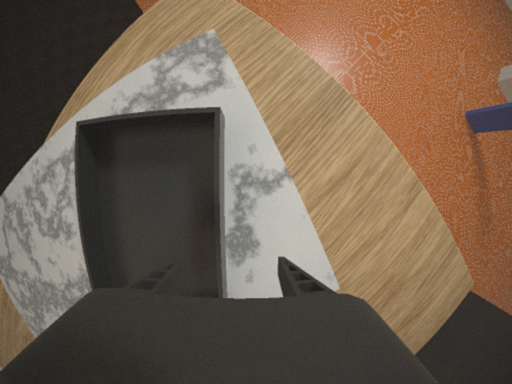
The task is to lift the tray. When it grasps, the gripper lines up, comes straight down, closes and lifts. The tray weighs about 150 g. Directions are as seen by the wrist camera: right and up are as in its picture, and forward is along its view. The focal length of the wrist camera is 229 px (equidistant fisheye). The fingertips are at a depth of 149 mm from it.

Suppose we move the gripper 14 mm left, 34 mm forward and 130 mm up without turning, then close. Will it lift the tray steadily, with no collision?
No.
